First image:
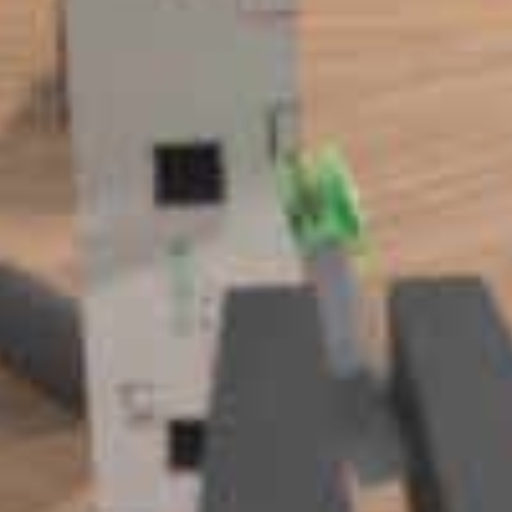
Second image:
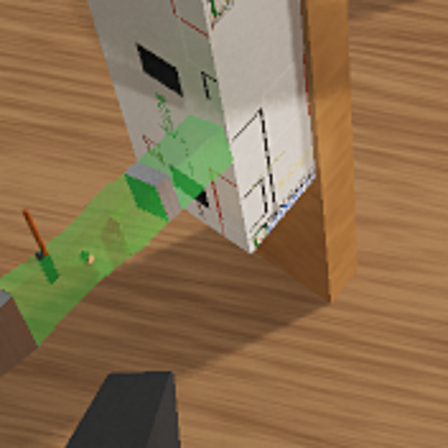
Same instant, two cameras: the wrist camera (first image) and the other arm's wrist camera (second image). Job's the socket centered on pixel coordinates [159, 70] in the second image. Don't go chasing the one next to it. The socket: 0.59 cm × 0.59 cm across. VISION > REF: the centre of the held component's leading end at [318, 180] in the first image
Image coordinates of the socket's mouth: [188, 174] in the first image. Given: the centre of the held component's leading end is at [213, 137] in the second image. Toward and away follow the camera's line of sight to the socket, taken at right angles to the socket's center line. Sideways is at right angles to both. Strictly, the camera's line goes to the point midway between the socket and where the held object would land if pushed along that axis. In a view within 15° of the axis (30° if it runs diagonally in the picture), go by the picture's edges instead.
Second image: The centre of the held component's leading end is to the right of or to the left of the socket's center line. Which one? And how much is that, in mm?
right, 9.7 mm

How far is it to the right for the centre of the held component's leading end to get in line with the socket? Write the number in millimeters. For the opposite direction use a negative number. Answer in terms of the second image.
-9.7

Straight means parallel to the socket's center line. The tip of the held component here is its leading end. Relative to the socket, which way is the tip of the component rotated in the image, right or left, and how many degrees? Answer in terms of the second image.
Right, 5 degrees

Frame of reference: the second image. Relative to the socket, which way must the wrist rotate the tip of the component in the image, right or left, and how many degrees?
Left, 5 degrees

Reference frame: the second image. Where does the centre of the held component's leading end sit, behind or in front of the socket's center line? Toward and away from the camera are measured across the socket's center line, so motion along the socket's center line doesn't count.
in front

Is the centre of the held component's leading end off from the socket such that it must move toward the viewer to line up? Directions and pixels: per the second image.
no

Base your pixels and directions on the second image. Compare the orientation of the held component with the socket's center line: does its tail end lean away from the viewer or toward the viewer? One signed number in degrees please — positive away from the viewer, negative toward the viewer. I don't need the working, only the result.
-7

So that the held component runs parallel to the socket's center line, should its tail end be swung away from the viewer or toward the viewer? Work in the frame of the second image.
away

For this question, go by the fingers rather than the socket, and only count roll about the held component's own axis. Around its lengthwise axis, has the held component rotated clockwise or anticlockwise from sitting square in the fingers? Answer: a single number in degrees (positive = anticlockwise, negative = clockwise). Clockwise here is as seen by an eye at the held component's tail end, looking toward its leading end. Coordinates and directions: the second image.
20

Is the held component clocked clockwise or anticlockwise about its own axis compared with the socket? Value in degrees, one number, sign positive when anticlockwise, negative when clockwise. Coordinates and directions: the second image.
20

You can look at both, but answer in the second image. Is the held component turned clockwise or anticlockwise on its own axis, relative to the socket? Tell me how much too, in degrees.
anticlockwise, 20°
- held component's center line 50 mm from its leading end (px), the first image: [358, 388]
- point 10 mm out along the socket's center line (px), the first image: [190, 223]
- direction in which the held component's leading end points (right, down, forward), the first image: [0.03, -0.10, 0.99]
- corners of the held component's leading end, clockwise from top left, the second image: [191, 113], [223, 125], [235, 160], [203, 148]
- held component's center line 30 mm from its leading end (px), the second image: [14, 316]
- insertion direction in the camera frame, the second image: [0.58, -0.67, 0.45]
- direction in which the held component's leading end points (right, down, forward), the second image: [0.60, -0.57, 0.57]
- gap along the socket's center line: 3.6 mm
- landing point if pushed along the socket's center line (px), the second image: [233, 115]
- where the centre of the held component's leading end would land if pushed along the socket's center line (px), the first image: [314, 163]

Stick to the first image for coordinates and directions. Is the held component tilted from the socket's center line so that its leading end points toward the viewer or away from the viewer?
away
